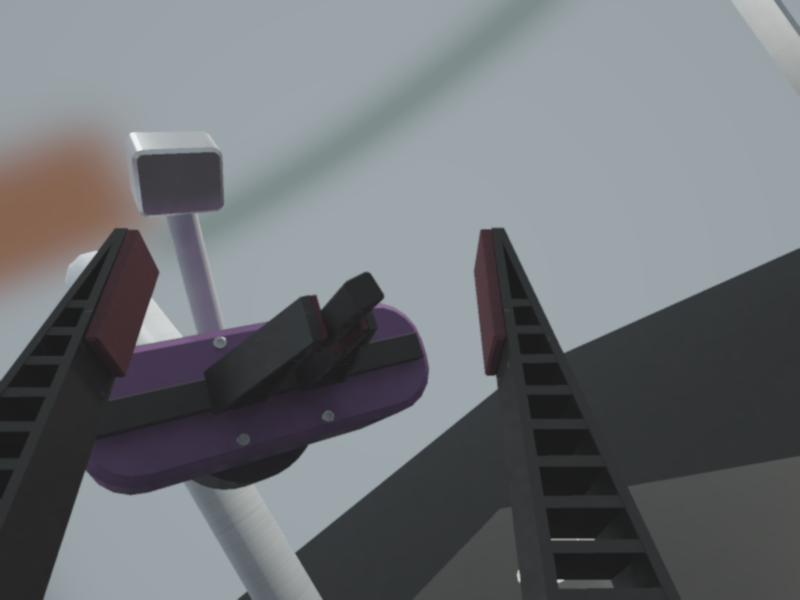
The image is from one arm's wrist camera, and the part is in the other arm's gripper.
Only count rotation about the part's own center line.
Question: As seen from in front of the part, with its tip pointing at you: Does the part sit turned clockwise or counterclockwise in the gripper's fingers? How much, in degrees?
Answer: 17 deg counterclockwise

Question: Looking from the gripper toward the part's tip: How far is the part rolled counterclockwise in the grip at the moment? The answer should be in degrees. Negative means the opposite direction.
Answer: -17

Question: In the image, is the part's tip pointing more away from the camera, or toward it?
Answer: Toward

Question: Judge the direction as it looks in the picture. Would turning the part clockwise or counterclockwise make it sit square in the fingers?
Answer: Clockwise

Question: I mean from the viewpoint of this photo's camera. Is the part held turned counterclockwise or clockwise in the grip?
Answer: Counterclockwise
